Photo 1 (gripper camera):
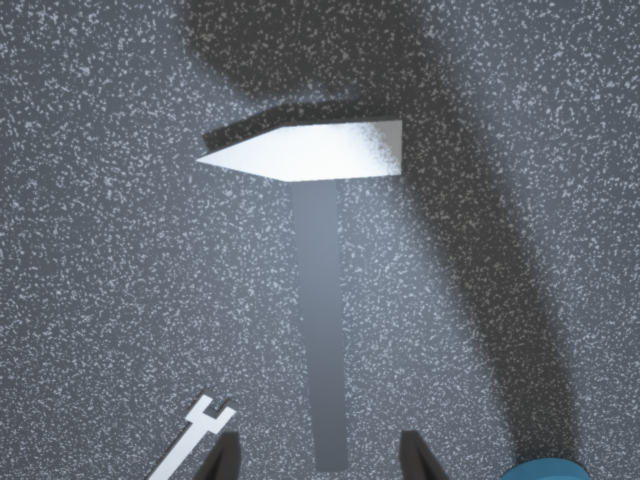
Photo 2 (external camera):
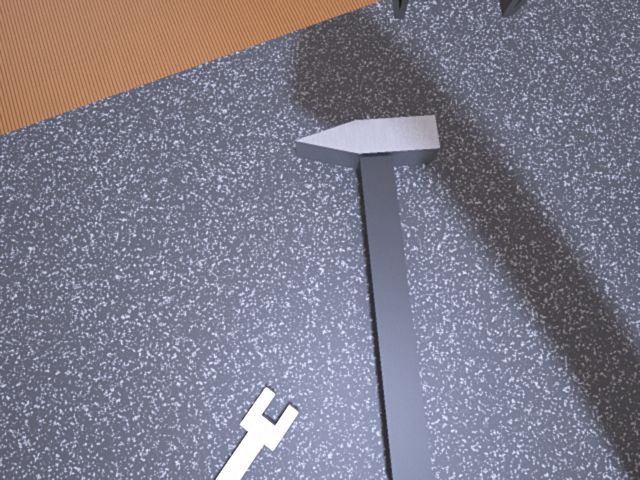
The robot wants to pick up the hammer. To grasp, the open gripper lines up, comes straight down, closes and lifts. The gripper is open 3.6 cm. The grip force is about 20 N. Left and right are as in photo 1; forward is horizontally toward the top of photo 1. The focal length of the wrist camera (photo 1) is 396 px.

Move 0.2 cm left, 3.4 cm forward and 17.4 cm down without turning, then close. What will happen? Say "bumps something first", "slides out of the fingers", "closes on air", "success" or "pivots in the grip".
bumps something first

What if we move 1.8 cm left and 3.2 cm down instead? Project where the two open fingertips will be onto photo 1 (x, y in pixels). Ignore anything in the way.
(197, 355) and (318, 354)

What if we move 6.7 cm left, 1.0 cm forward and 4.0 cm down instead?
(45, 311) and (161, 310)
